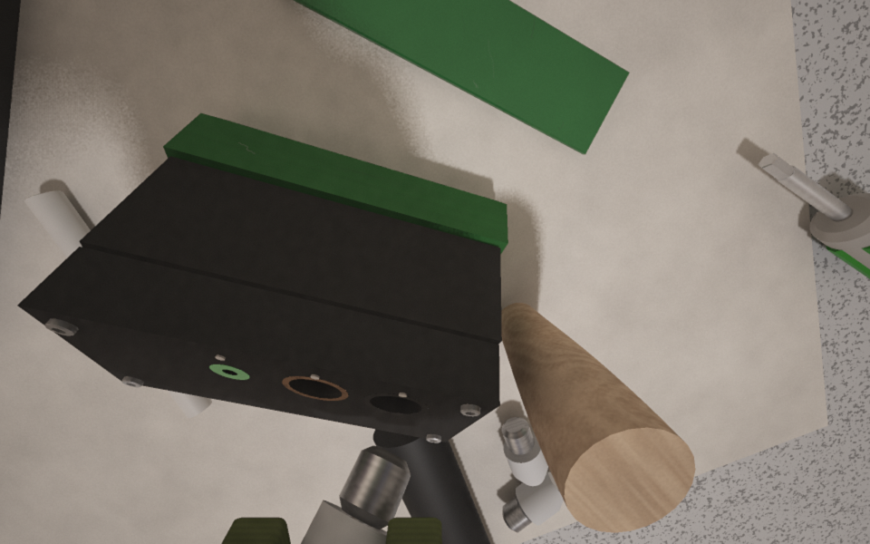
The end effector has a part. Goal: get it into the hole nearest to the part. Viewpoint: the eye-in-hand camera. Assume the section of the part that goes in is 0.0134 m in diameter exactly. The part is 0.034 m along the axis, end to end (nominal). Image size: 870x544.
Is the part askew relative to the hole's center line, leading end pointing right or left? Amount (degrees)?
Right, 16°

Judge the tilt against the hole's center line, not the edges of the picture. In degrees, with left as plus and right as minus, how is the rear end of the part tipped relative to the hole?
+16°

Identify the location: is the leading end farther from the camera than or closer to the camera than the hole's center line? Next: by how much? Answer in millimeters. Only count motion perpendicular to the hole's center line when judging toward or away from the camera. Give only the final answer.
Farther, 1 mm

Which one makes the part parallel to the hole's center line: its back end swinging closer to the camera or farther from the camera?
Closer

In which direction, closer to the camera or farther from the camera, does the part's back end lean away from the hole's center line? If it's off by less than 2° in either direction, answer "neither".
Farther

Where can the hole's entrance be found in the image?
(395, 405)

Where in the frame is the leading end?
(389, 454)

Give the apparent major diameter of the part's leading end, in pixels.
38 px

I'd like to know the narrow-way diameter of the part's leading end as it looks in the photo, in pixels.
4 px

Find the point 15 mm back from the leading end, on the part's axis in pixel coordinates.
(358, 524)

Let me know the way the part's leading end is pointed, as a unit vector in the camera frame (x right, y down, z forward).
[0.38, -0.73, 0.57]

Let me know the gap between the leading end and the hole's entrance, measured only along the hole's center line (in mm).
12 mm

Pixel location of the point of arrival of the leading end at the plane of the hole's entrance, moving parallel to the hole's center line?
(397, 406)
